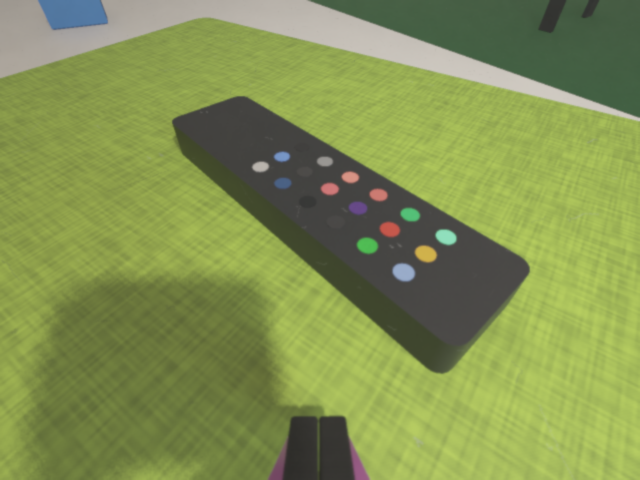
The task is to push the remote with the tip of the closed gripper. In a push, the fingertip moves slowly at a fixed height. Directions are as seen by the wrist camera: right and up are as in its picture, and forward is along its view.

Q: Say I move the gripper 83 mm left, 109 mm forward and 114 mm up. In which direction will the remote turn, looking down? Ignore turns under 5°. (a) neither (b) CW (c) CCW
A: a

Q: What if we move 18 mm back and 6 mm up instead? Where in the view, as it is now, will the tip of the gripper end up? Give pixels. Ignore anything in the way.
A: (318, 457)

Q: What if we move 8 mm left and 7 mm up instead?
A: (287, 411)

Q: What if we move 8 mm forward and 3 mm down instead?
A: (318, 432)
